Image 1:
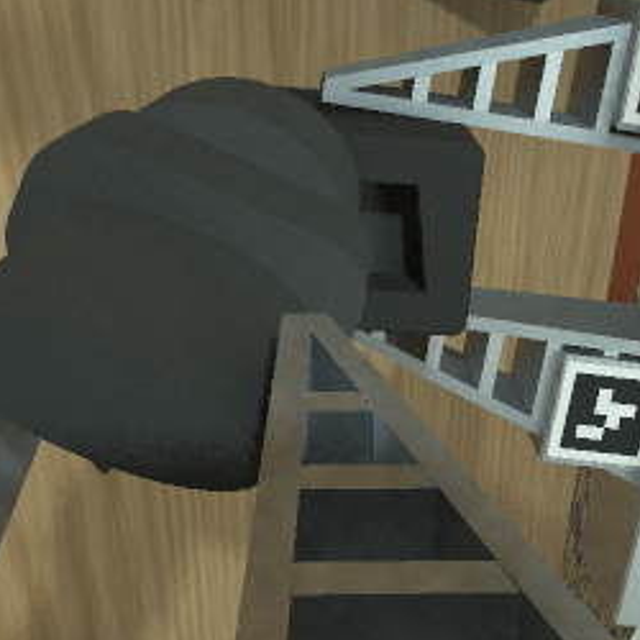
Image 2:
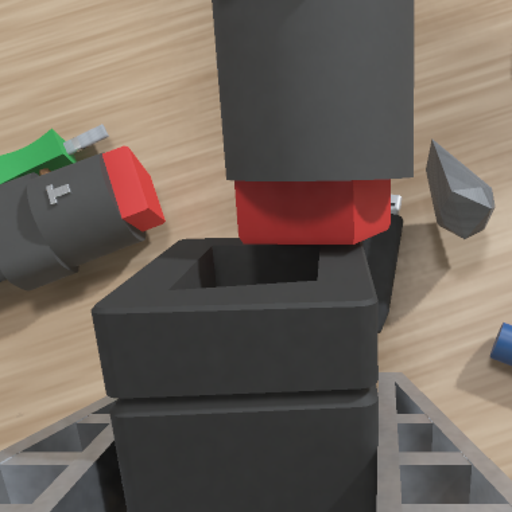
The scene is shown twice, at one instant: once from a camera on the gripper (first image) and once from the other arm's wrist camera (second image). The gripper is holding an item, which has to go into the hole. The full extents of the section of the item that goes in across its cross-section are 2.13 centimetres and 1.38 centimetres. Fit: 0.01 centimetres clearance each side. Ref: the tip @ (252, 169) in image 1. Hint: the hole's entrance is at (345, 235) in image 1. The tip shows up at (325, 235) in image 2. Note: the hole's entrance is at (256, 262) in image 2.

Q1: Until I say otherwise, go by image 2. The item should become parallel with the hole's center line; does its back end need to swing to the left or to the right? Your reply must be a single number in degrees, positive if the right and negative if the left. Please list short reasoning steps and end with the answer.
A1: Tip at (325, 235)
20 mm back along its center line: (319, 73)
If it were straight, that would be at (319, 72)
The difference has a component of 0.7 px to the right
At about 8.16 px/mm, that's 0.7 / 8.16 = 0.1 mm
Its back end leans asin(0.1 / 20) = 0° that way
=> 0

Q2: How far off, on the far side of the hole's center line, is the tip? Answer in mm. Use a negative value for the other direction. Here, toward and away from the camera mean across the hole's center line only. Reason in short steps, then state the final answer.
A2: Image 2: tip at (325, 235), hole at (256, 262)
Image 1: tip at (252, 169), hole at (345, 235)
Let g be the gap along the axis, d the offset away from image 2's camera, and s the offset to the right in image 2
s ≈ 8.5 mm
In image 2 it looks 3.2 mm out along the axis: 0.98 g + 0.22 d - 0.01 s = 3.2
In image 1 it looks -11.0 mm across the axis (right is positive): -1.0 d + 0.03 s = -11.0
Solving: g = 0.8 mm, d = 11.3 mm
=> 11.3

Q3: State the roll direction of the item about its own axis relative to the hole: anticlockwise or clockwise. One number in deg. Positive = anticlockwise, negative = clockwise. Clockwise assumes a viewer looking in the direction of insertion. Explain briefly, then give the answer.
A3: Across its tip, its midline runs from (280, 234) to (372, 236)
Matched to the hole, that would run from (275, 236) to (373, 234)
So it's rolled about 20° clockwise
=> -20

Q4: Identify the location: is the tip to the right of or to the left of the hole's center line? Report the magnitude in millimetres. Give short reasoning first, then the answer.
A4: Tip at (325, 235), hole at (256, 262)
Gap along the axis ≈ 0.9 mm
Pushed straight in, it lands at (325, 241)
Its miss has a component of 69.1 px to the right
Scale that way ≈ 8.16 px/mm
Offset = 69.1 / 8.16 = 8.5 mm
=> right, 8.5 mm

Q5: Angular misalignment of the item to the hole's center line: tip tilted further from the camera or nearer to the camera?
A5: nearer

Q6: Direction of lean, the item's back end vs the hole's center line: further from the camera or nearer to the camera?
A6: further
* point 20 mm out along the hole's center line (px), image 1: (347, 284)
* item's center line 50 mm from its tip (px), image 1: (165, 298)
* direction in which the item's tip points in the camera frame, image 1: [0.03, -0.28, 0.96]
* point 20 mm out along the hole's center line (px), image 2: (241, 71)
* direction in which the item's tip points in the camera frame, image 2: [0.01, 0.96, 0.28]
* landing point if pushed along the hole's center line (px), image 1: (253, 168)

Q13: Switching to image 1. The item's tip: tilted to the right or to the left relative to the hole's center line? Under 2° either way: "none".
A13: right

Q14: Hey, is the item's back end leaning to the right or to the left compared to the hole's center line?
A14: left
